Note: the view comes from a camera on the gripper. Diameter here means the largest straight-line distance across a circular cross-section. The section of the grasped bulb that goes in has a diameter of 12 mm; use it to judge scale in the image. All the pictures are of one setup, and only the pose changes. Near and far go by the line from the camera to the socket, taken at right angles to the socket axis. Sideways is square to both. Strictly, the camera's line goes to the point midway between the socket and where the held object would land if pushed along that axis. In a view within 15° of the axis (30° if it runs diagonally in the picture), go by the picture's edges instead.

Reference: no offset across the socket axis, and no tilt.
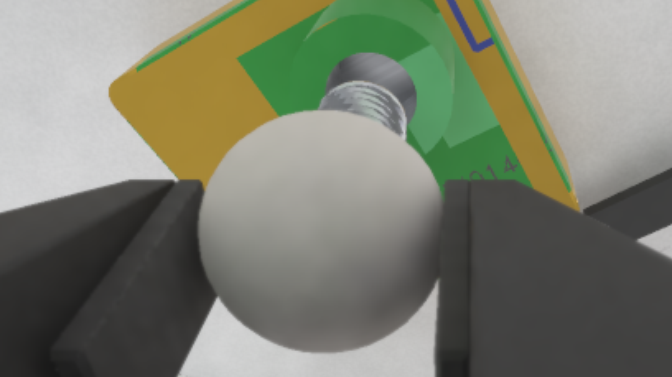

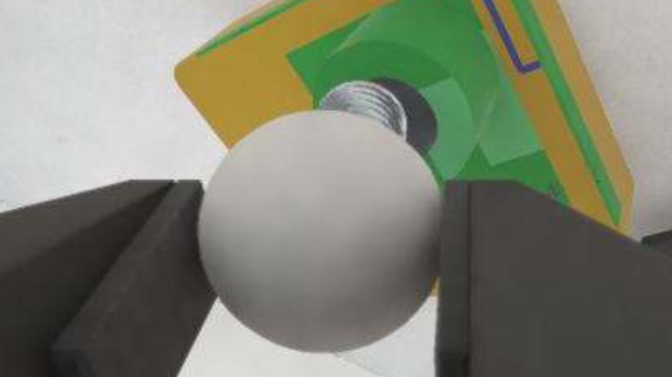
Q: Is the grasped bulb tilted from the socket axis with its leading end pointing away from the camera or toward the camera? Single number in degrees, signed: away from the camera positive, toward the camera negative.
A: 14
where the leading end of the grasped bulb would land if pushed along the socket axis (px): (373,108)
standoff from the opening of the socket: 3.6 mm

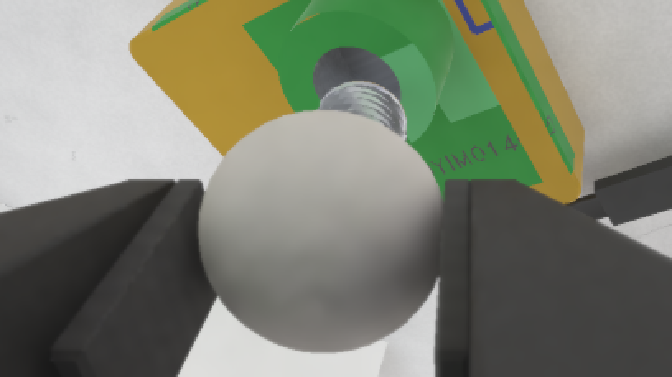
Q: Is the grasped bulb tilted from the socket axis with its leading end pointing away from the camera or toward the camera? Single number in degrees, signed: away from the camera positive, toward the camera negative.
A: 14
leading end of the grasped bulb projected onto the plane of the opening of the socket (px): (381,83)
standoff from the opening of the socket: 9.5 mm
